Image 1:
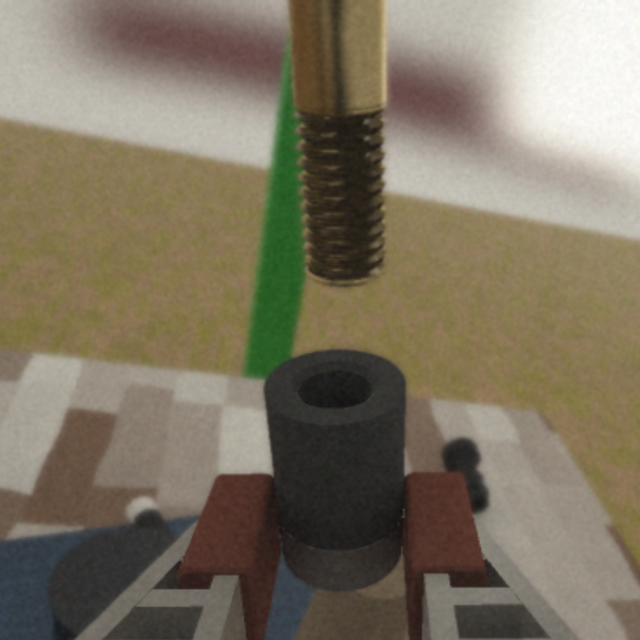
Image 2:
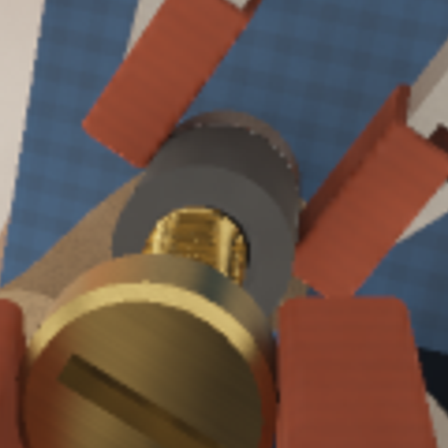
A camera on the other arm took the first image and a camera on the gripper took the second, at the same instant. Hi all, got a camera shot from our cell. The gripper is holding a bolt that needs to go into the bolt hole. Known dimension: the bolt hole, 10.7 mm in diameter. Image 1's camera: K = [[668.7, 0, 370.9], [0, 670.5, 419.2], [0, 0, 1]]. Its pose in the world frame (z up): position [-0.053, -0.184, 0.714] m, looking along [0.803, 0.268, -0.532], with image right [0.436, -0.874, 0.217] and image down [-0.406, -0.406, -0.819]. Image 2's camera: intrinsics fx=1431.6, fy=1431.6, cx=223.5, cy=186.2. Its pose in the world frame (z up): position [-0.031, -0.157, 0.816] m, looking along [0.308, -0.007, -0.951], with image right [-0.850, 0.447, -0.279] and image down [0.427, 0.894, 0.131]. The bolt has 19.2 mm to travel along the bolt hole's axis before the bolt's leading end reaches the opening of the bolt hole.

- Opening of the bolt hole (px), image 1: [335, 383]
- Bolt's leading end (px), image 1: [345, 272]
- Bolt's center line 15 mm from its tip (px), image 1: [341, 139]
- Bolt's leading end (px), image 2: [196, 254]
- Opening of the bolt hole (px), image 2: [201, 255]
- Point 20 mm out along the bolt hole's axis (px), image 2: [183, 313]
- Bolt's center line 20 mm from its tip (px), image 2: [173, 322]
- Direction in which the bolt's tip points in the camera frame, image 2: [0.08, -0.24, 0.97]
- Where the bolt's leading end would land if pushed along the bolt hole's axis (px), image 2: [213, 204]
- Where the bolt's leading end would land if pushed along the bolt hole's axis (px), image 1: [349, 404]
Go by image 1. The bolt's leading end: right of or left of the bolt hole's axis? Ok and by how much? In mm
Right, 1.9 mm
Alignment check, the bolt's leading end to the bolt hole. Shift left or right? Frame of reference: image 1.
Left
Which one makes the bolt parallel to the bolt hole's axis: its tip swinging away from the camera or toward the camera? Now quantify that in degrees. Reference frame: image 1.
0 degrees
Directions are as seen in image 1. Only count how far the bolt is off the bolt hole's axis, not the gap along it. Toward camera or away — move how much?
5.6 mm away from the camera.
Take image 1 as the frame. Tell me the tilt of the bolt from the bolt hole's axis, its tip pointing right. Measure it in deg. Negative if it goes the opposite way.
0
